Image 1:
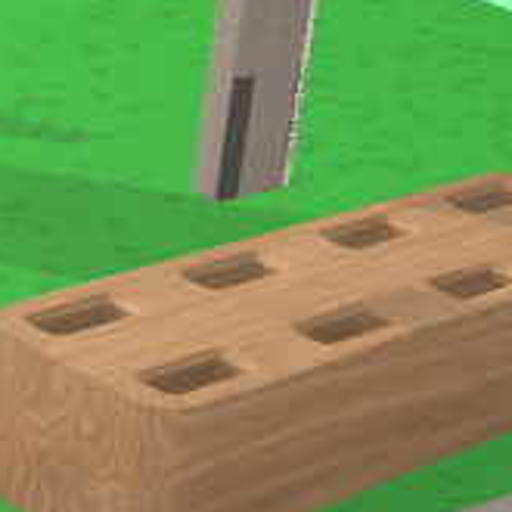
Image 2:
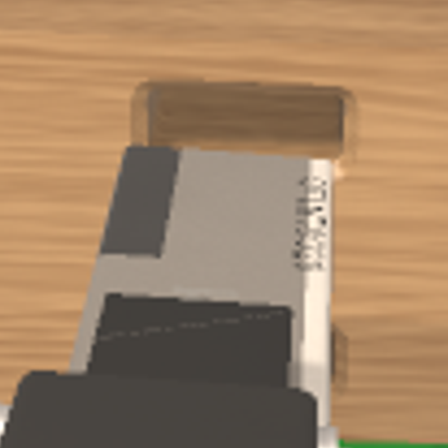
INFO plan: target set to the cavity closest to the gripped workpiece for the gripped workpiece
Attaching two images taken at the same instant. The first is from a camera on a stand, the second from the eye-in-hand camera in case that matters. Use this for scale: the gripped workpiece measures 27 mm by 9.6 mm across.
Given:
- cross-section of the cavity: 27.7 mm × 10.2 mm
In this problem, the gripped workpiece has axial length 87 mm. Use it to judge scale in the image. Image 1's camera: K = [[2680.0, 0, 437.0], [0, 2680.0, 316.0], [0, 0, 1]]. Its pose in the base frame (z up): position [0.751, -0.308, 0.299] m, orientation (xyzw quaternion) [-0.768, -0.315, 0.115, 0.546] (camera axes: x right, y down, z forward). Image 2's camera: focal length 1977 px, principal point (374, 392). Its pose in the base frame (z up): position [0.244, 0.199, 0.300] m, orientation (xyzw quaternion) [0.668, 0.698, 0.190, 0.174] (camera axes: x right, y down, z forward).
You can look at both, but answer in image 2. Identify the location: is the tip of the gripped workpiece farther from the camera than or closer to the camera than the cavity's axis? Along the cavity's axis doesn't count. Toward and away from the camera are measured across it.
Closer
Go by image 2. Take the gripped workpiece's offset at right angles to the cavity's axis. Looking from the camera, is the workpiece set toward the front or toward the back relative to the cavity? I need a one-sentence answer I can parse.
It is set toward the front.
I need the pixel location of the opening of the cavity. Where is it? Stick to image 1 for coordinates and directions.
(235, 270)
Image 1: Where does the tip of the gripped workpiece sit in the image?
(239, 190)
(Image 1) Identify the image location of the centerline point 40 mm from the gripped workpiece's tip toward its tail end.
(262, 39)
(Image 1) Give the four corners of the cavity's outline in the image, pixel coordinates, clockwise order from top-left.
(184, 273), (256, 253), (285, 266), (213, 287)
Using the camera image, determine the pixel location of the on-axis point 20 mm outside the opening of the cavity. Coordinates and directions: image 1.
(246, 197)
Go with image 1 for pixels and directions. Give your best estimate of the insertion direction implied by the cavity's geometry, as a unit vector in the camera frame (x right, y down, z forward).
[-0.17, 0.91, 0.38]
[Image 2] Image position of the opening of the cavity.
(245, 130)
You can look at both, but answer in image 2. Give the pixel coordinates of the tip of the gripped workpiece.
(227, 183)
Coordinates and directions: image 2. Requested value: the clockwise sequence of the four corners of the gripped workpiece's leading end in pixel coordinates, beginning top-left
(131, 148), (326, 163), (322, 216), (129, 202)
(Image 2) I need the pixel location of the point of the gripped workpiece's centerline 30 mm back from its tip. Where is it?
(214, 286)
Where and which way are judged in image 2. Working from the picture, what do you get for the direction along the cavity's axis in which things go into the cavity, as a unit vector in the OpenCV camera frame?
[-0.01, -0.50, 0.87]
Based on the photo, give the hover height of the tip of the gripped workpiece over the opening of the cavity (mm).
22 mm
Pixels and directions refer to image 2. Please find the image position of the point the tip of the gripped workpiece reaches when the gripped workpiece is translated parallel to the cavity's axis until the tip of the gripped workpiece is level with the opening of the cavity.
(235, 120)
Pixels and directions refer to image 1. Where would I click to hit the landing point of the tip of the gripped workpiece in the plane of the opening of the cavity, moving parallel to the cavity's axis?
(227, 269)
